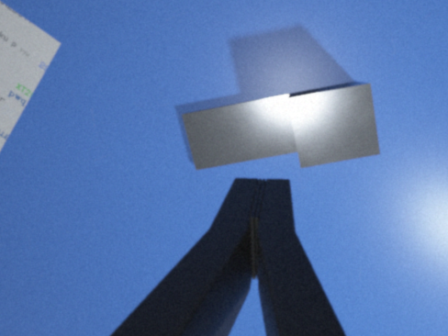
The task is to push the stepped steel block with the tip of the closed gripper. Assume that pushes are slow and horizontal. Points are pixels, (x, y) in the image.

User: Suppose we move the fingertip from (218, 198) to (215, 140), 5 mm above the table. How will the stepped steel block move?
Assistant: It slides, and turns clockwise by about 15° (seen from above).
